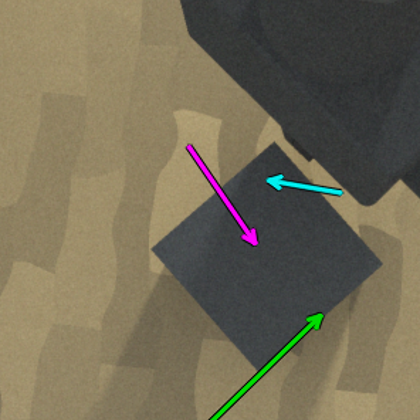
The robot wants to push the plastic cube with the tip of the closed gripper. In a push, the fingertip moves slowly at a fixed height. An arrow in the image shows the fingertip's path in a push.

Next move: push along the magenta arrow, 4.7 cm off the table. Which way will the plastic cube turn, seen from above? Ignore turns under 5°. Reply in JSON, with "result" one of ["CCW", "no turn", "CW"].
{"result": "no turn"}
